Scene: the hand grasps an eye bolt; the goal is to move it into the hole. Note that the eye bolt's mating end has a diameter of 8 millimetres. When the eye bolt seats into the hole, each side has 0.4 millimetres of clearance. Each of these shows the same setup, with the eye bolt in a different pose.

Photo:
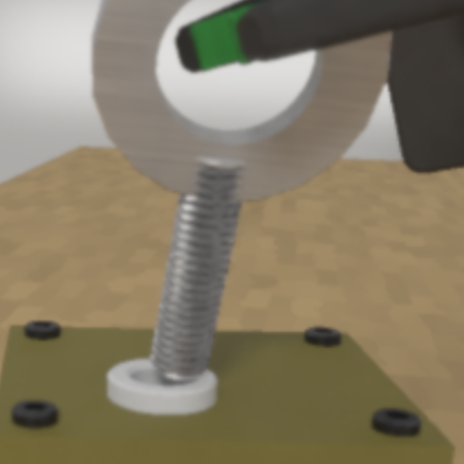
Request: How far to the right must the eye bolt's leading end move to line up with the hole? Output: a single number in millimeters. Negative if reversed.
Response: -2
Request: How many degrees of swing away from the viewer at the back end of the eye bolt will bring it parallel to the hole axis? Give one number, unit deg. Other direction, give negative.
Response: 15
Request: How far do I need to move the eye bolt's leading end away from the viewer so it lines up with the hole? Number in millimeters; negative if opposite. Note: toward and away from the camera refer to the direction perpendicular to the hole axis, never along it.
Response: -1
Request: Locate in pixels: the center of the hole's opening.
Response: (162, 374)
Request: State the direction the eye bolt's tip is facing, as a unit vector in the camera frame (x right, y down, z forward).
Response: [-0.10, 0.85, 0.52]

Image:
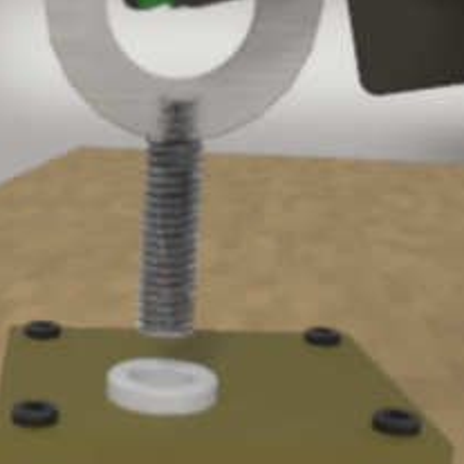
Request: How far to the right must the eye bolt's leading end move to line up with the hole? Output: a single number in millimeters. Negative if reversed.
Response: 0
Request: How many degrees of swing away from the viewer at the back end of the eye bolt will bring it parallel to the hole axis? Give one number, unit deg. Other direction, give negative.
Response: 0
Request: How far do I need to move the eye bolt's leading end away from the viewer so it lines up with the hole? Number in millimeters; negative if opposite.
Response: 0
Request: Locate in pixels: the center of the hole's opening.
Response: (162, 374)
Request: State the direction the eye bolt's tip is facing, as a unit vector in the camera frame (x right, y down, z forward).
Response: [-0.02, 0.96, 0.28]

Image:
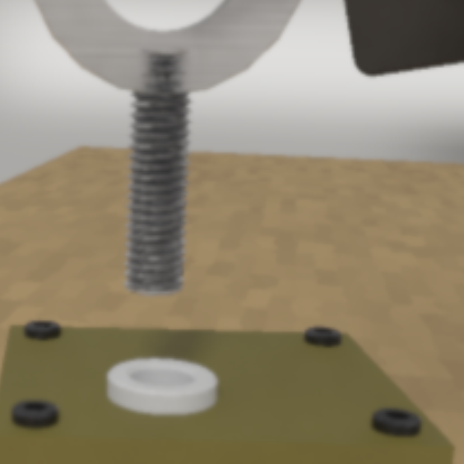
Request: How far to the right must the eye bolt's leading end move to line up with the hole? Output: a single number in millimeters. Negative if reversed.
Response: 2
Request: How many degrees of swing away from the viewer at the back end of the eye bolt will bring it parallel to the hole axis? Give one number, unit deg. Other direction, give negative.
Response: 3
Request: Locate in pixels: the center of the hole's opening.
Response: (162, 374)
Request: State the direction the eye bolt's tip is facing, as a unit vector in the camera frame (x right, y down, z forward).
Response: [-0.01, 0.95, 0.32]

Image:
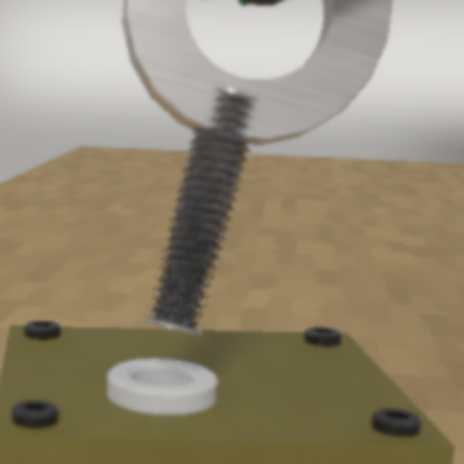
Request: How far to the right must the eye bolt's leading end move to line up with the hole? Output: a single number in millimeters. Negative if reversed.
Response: -1
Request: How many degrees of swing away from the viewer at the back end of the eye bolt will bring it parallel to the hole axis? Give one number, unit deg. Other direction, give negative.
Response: -15
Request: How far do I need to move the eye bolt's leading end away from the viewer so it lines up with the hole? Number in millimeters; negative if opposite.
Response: 5
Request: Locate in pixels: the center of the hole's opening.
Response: (162, 374)
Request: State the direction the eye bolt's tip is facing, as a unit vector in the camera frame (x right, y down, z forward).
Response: [-0.25, 0.97, 0.05]

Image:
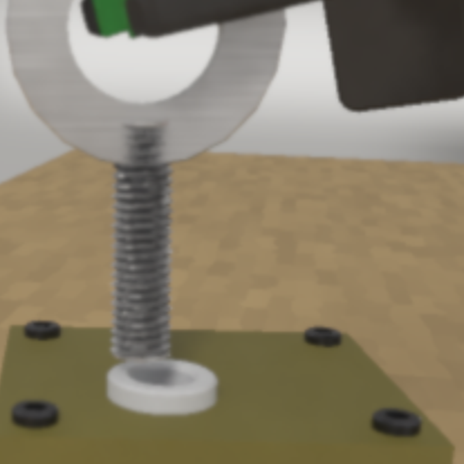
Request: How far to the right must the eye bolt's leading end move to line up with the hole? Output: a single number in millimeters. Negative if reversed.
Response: 3
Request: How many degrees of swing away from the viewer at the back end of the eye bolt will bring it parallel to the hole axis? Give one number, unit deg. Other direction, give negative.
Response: 0
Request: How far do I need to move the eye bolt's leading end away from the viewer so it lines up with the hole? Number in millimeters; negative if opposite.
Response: 1
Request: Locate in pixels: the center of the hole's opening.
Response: (162, 374)
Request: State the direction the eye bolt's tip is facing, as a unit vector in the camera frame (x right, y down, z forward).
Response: [0.01, 0.96, 0.28]

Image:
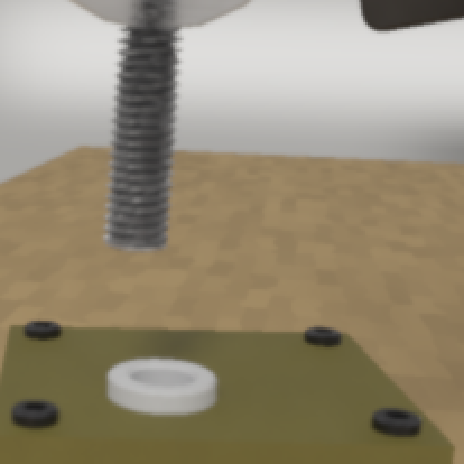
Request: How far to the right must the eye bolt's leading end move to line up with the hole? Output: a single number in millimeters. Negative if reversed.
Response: 4
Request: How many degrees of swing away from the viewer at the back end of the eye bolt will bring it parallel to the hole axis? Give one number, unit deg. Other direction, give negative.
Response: 3
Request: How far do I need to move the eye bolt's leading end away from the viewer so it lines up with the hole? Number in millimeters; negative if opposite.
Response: 9
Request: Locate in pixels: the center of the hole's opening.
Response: (162, 374)
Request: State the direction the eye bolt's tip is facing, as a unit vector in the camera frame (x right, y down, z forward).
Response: [-0.05, 0.94, 0.33]

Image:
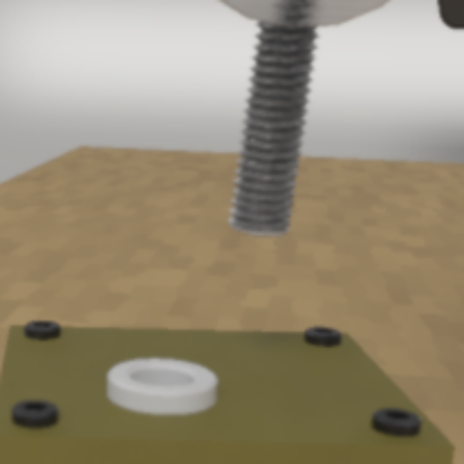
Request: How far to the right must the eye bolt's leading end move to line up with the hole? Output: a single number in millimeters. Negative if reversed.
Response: -11
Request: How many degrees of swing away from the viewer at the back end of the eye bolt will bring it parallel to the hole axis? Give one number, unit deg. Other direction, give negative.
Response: 6
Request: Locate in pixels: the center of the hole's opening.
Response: (162, 374)
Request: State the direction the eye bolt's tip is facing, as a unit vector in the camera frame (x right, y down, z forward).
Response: [-0.07, 0.92, 0.39]

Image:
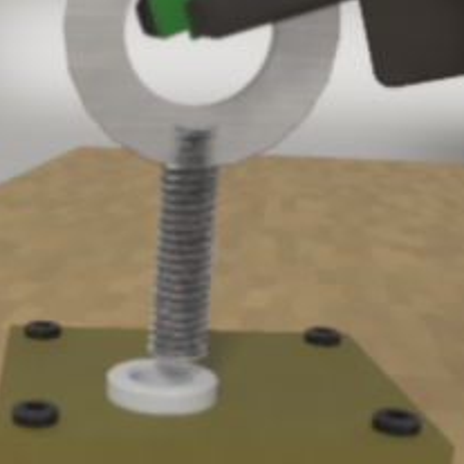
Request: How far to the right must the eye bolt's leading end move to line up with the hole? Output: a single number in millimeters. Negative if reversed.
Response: -2
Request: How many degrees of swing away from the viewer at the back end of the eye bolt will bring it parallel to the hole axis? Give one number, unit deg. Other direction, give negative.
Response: 1
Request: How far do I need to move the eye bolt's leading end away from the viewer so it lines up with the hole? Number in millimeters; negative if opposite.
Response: -1
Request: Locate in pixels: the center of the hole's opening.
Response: (162, 374)
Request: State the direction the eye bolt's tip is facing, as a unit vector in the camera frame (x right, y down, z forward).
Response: [-0.03, 0.95, 0.30]
